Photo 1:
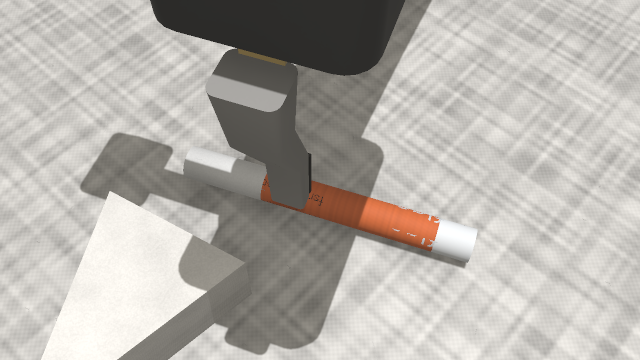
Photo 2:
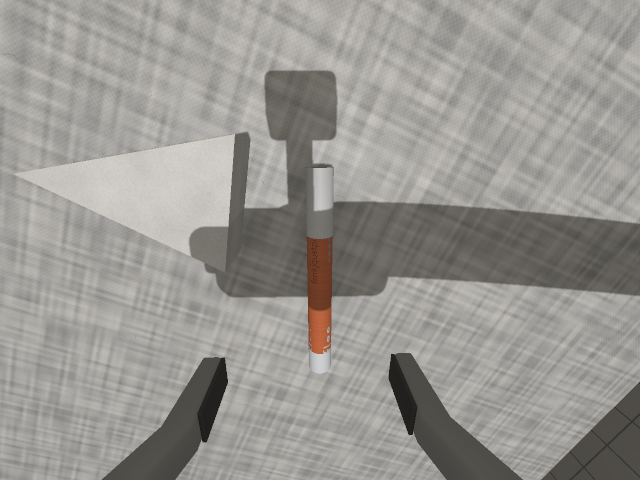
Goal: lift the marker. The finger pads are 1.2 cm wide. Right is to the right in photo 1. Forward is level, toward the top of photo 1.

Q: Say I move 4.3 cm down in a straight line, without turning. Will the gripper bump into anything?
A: No.
